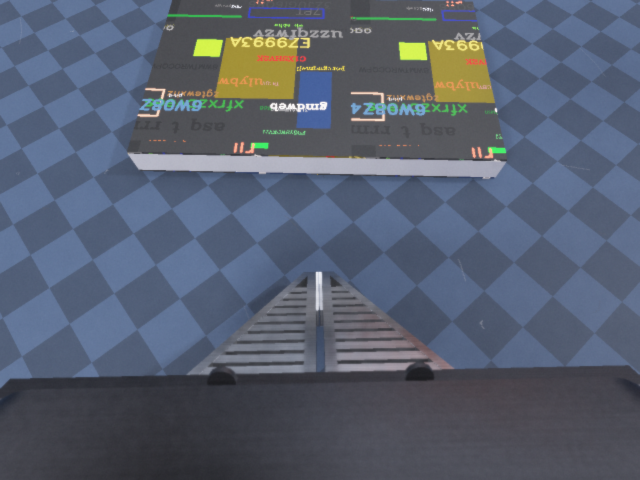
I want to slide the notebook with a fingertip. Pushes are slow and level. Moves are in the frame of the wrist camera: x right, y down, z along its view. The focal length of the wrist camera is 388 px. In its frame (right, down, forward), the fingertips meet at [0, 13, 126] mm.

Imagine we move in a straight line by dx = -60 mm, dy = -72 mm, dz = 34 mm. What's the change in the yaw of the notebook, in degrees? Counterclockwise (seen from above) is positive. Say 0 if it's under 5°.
-22
